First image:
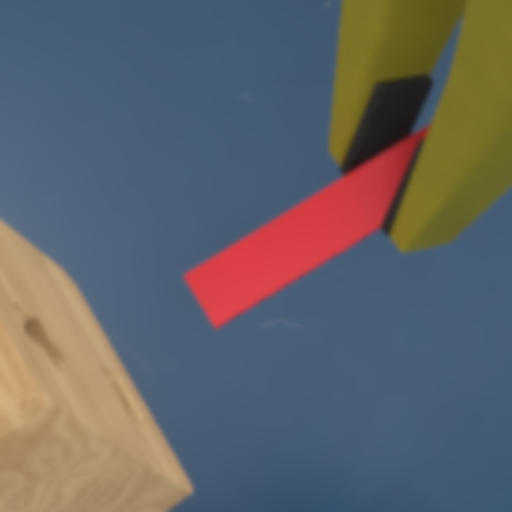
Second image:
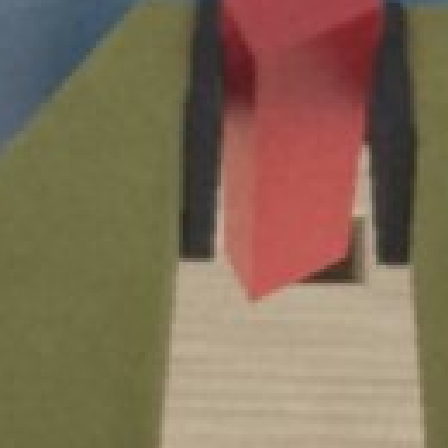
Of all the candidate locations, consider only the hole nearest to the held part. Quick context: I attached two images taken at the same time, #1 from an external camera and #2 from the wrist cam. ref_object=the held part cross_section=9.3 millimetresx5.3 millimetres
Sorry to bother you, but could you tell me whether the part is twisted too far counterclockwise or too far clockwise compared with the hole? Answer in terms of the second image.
Counterclockwise
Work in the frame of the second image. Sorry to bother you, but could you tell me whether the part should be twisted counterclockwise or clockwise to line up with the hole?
Clockwise
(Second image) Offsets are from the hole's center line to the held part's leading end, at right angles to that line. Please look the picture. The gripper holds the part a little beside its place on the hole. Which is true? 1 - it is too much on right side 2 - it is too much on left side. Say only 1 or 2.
2
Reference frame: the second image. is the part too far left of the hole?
yes
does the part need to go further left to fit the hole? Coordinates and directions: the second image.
no
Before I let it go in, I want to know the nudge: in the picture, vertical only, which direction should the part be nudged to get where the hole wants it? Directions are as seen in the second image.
Up
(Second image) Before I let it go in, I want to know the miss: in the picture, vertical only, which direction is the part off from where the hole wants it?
Down
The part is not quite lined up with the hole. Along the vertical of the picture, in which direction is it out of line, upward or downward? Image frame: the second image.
Downward
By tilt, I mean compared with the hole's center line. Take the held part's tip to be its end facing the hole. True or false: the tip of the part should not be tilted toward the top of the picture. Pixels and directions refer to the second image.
False
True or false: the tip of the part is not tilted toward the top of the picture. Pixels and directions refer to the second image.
True
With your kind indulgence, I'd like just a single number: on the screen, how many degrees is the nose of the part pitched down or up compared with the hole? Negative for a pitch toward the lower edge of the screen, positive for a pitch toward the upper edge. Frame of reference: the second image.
-10°
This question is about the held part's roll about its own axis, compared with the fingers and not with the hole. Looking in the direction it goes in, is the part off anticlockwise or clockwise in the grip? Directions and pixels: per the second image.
anticlockwise
